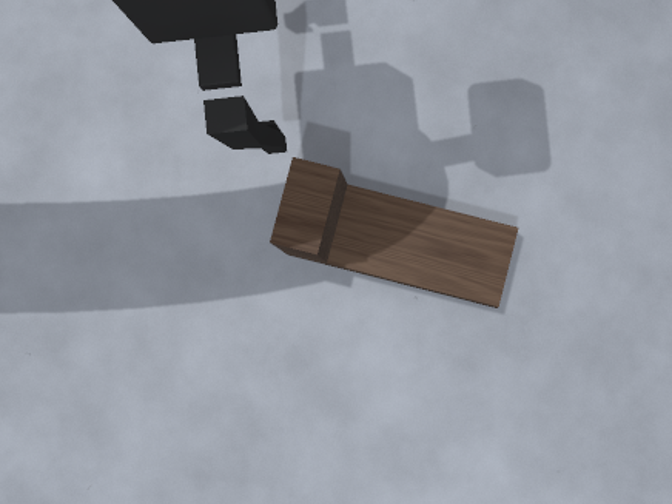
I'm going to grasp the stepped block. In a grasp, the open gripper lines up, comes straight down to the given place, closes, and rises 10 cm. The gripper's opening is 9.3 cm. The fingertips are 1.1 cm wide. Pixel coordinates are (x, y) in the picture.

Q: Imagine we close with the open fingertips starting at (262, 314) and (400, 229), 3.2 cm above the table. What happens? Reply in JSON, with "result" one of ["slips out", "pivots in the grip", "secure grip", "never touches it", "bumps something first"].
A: {"result": "never touches it"}
